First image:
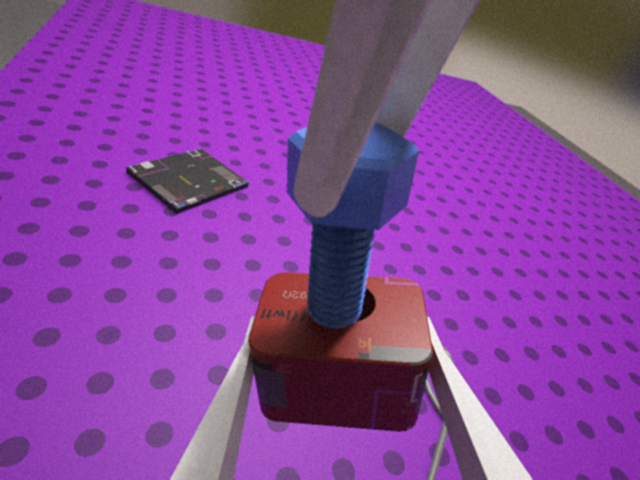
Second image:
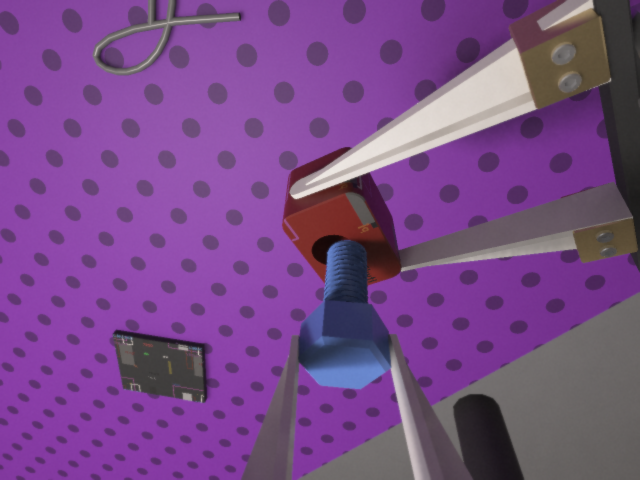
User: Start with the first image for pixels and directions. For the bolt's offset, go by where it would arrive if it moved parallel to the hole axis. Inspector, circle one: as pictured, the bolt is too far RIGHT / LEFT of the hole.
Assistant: Left

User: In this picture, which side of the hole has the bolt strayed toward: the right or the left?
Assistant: It has strayed toward the left.

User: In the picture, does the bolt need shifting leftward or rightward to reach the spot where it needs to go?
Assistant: It needs shifting rightward.

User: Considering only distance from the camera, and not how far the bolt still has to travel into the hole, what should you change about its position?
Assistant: Move it farther from the camera

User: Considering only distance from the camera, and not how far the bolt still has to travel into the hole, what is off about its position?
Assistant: It is too close to the camera

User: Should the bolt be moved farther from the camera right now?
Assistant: Yes

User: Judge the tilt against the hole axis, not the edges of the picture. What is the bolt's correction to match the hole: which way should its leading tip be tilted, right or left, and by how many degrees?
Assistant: Right, 5 degrees

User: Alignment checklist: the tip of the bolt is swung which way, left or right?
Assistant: left

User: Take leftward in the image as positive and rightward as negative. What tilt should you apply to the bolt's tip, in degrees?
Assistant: -5°
